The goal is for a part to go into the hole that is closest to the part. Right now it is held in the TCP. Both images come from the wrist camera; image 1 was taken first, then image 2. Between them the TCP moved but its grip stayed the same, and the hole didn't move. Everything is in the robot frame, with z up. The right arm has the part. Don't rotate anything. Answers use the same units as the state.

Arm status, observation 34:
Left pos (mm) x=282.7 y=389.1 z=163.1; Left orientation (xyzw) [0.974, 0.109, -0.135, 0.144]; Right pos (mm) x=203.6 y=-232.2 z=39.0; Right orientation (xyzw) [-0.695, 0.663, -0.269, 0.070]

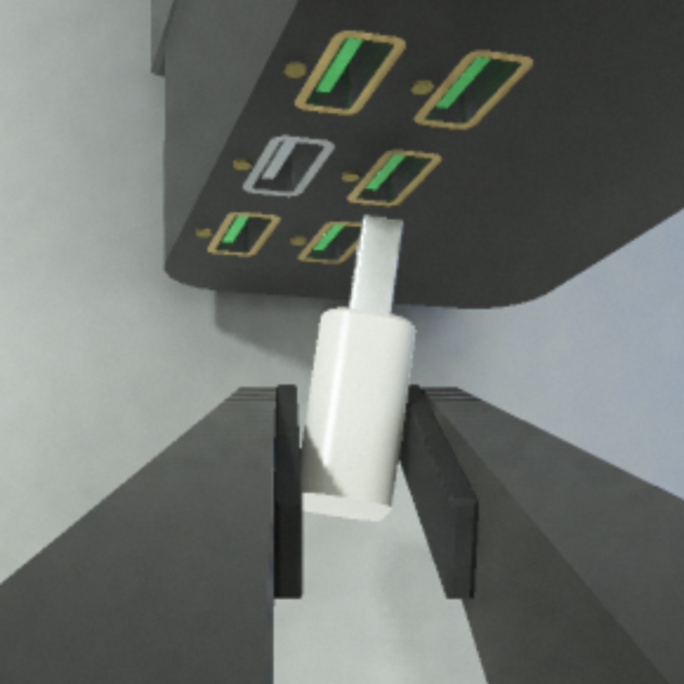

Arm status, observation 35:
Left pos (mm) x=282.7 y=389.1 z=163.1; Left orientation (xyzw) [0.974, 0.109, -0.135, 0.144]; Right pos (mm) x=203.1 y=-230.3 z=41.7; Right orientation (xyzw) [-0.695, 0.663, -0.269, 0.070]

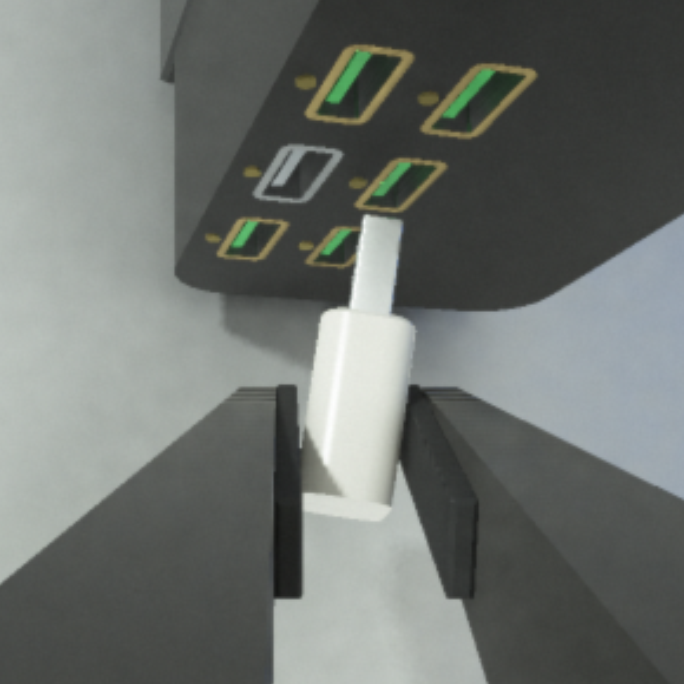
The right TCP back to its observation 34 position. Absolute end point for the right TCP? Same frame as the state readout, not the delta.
x=203.6 y=-232.2 z=39.0
